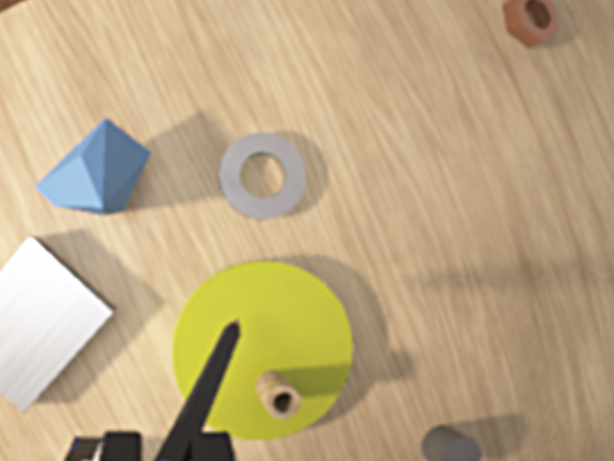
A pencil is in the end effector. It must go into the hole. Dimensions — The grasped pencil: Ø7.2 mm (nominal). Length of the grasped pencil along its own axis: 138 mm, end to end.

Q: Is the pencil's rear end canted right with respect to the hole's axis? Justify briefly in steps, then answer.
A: Leading end at (237, 319)
50 mm back along its center line: (220, 357)
If it were straight, that would be at (257, 341)
The difference has a component of 35.7 px left
At about 3.04 px/mm, that's 35.7 / 3.04 = 11.7 mm
Its rear end leans asin(11.7 / 50) = 14° that way, so its leading end points right
Final answer: No
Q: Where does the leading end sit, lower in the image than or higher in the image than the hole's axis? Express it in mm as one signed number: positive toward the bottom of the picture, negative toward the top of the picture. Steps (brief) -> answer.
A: Leading end at (237, 319), hole at (283, 402)
Gap along the axis ≈ 9.6 mm
Pushed straight in, it lands at (235, 316)
Its miss has a component of 87.7 px toward the top of the picture
Scale that way ≈ 2.22 px/mm
Offset = 87.7 / 2.22 = 39.5 mm
Final answer: -39.5
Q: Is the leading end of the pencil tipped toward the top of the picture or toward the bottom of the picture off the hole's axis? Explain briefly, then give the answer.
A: Leading end at (237, 319)
50 mm back along its center line: (220, 357)
If it were straight, that would be at (257, 341)
The difference has a component of 17.3 px toward the bottom of the picture
At about 3.0 px/mm, that's 17.3 / 3.0 = 5.8 mm
Its rear end leans asin(5.8 / 50) = 7° that way, so its leading end points toward the top of the picture
Final answer: Up
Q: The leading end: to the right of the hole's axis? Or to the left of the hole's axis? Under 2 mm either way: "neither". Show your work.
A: Leading end at (237, 319), hole at (283, 402)
Gap along the axis ≈ 9.6 mm
Pushed straight in, it lands at (235, 316)
Its miss has a component of 51.1 px left
Scale that way ≈ 2.24 px/mm
Offset = 51.1 / 2.24 = 22.8 mm
Final answer: Left
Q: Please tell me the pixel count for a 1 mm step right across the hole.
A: 2.2
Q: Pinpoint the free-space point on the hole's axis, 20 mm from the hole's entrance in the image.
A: (293, 416)
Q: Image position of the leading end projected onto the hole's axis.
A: (288, 408)
